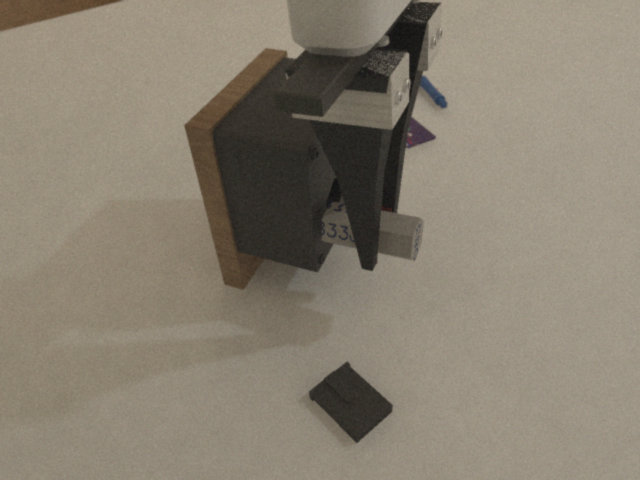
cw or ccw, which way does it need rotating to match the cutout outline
ccw
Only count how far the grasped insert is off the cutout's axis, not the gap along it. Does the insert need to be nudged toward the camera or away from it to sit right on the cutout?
Away from it
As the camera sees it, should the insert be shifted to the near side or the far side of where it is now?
the far side
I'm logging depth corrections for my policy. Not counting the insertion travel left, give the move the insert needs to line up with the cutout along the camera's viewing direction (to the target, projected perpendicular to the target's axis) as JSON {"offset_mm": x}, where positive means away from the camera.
{"offset_mm": 9.0}
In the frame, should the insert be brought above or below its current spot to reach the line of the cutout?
Above
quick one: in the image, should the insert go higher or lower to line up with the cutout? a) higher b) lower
a
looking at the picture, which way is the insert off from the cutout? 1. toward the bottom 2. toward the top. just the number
1
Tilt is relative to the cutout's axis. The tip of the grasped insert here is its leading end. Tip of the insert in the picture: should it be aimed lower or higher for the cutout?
higher
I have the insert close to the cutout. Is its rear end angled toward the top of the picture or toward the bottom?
Top
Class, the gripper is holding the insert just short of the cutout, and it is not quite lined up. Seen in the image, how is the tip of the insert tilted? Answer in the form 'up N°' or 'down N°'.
down 2°
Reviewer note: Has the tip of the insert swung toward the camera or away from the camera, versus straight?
The tip has swung 3° away from the camera.
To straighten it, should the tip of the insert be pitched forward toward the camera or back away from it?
The tip should be pitched forward toward the camera.
